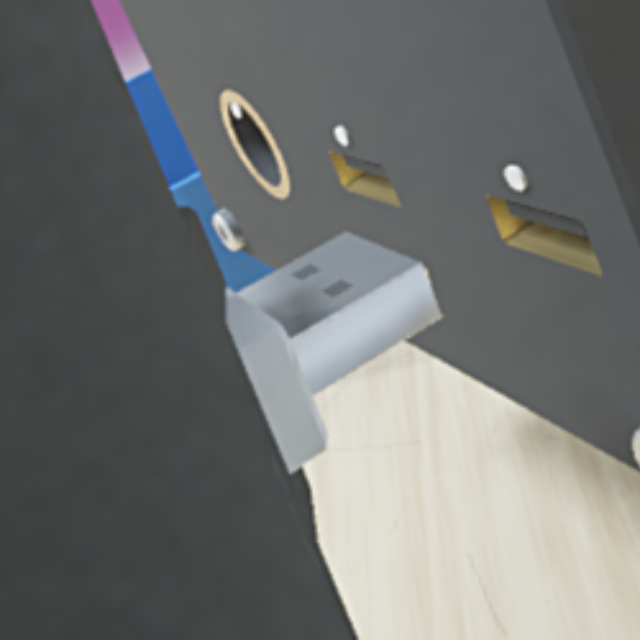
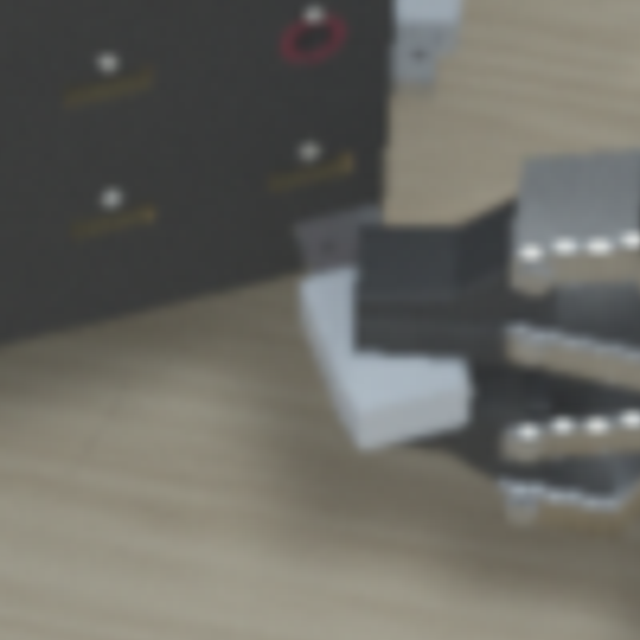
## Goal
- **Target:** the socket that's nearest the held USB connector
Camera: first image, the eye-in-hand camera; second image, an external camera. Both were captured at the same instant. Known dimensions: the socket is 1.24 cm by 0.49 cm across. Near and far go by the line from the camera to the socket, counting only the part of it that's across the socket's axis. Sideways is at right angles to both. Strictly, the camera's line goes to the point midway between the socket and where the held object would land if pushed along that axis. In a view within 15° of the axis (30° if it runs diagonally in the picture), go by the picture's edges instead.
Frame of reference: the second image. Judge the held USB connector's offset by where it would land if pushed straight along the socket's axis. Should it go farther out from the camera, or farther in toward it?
Farther out from the camera, 4.3 mm.
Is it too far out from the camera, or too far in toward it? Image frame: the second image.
Too far in toward the camera, 4.3 mm.
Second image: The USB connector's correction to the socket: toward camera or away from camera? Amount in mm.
Away from camera, 4.3 mm.
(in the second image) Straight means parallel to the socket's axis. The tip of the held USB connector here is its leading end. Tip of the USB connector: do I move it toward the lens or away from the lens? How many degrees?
Toward the lens, 3°
